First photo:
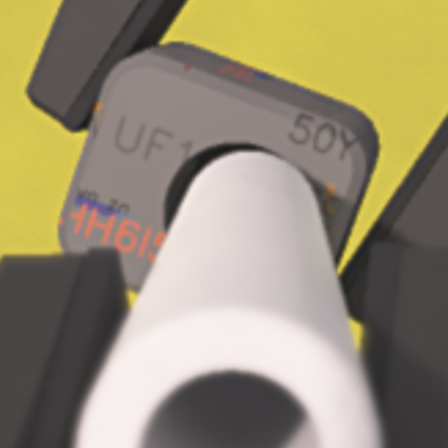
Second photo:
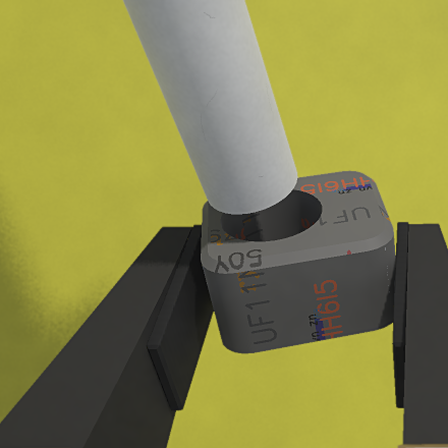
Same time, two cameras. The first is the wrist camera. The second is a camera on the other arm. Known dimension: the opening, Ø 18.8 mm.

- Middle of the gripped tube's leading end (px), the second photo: x=252, y=184
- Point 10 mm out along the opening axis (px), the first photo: x=223, y=231
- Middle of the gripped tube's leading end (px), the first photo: x=251, y=219
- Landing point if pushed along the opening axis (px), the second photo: x=259, y=221
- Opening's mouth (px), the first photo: x=238, y=216
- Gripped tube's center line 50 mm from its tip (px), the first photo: x=246, y=271
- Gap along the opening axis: 7.7 mm
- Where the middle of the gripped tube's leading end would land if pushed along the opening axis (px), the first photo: x=261, y=208
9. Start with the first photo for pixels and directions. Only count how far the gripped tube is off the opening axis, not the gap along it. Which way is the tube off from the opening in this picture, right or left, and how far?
Right, 2.9 mm
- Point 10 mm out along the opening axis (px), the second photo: x=263, y=165
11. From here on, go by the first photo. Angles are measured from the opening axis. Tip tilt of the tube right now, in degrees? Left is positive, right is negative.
+9°
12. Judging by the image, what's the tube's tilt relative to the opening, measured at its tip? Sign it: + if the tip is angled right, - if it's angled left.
-9°
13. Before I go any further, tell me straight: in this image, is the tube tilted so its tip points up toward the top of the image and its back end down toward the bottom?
No
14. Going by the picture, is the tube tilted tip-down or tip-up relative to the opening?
tip-down
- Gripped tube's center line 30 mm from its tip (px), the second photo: x=194, y=25
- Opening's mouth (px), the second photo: x=271, y=213
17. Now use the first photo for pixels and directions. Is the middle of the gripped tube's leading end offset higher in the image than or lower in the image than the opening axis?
Higher
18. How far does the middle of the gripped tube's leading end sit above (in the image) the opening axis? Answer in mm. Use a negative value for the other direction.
+1.1
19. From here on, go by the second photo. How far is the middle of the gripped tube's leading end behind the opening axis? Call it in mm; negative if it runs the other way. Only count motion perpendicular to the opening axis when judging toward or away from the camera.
-2.0
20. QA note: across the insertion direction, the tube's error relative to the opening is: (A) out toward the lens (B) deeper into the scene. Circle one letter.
A
